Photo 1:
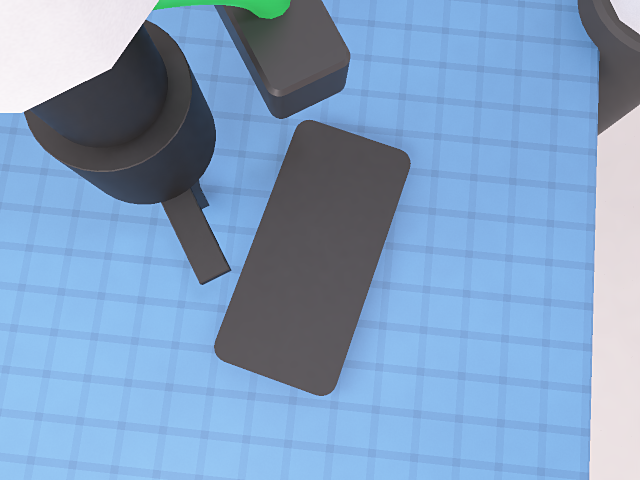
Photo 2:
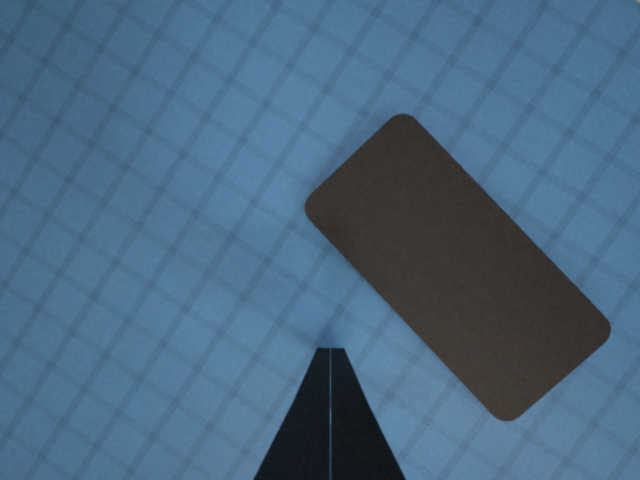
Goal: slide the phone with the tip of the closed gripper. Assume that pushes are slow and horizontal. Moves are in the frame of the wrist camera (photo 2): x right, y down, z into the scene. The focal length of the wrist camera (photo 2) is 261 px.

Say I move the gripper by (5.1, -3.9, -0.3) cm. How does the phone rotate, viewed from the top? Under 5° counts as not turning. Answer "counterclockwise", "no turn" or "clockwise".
no turn

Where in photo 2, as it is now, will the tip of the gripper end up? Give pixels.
(433, 277)

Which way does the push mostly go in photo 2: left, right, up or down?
right

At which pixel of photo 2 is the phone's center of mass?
(450, 266)

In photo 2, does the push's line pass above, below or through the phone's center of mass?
Through it
